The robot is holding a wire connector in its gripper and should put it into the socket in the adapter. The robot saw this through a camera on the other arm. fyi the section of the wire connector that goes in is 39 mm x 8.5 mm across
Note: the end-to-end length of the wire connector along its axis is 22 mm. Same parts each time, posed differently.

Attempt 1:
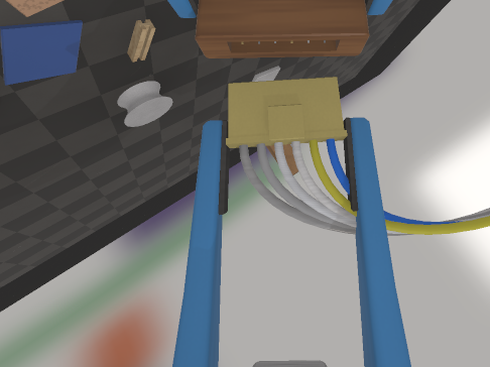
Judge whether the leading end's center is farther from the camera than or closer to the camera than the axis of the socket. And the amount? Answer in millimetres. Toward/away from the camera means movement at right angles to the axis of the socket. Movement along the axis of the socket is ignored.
7.5 mm farther

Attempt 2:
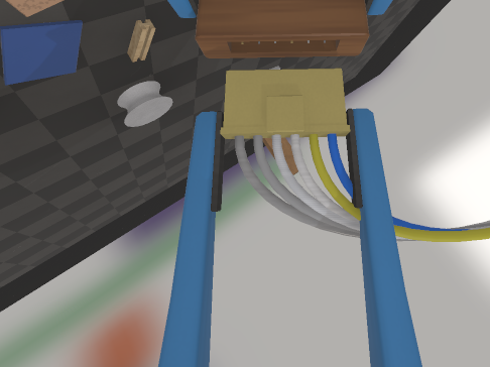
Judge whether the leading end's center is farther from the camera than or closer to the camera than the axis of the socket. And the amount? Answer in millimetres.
0.0 mm

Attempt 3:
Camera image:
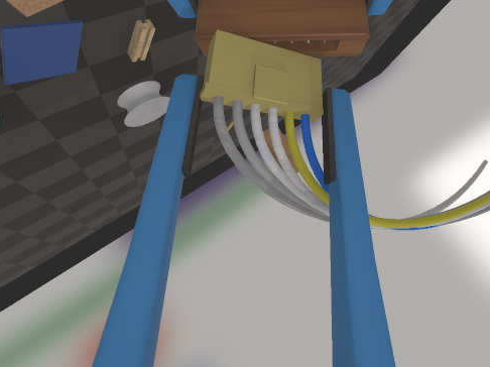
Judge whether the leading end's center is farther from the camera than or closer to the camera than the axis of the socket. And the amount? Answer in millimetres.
1.6 mm closer

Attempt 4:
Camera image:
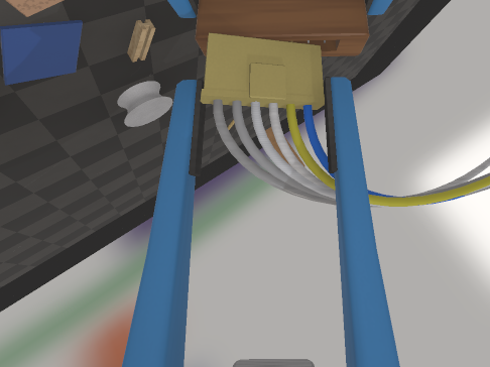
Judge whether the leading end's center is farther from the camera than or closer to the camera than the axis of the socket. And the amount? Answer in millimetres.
2.7 mm closer

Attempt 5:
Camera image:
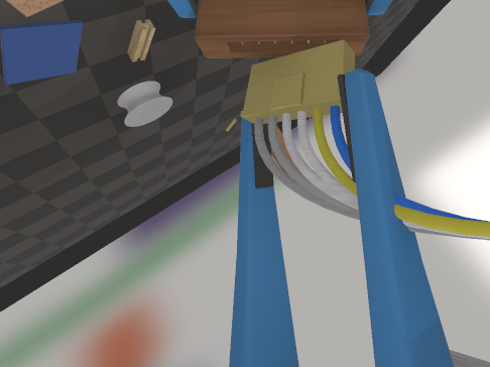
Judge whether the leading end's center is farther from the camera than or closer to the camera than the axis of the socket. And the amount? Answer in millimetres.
2.3 mm farther

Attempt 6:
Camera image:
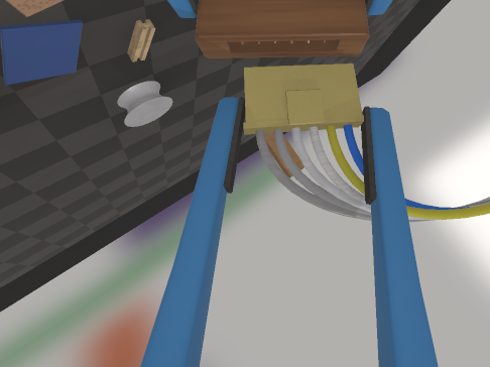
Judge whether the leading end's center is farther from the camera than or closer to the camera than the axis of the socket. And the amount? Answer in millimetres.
3.7 mm farther

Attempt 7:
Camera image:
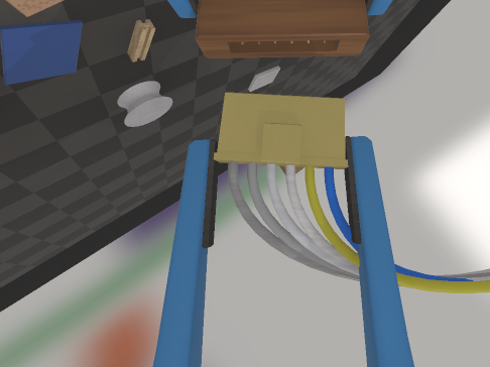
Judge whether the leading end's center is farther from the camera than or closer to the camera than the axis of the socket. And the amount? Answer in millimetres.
0.3 mm closer

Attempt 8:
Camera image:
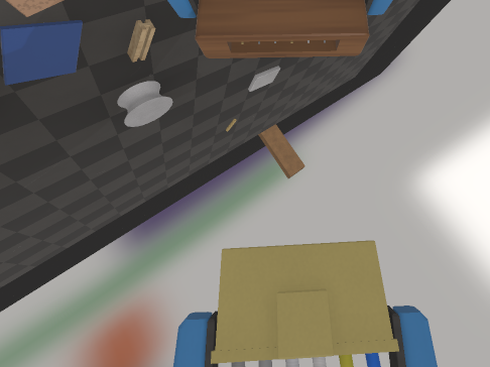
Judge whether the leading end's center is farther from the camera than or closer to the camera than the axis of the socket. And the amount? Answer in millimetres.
8.1 mm closer
